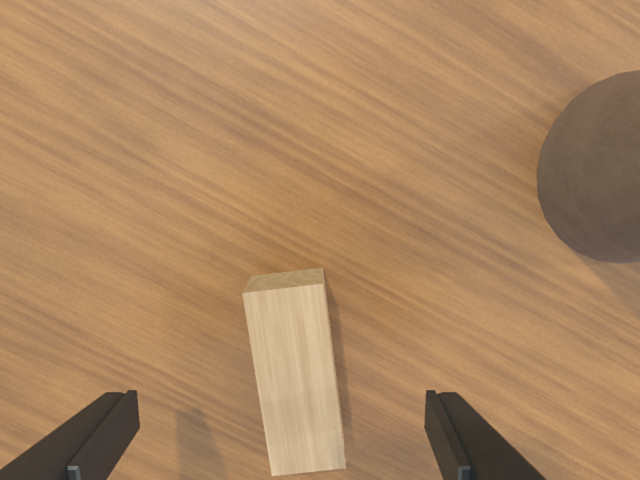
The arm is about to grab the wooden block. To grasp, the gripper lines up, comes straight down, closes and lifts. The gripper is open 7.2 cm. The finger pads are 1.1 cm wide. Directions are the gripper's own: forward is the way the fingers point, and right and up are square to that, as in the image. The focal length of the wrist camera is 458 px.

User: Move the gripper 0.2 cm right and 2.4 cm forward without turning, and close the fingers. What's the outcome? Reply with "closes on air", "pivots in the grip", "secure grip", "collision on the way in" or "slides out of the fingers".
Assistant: secure grip

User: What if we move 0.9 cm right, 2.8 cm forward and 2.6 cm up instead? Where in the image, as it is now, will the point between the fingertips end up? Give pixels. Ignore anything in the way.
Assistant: [316, 278]
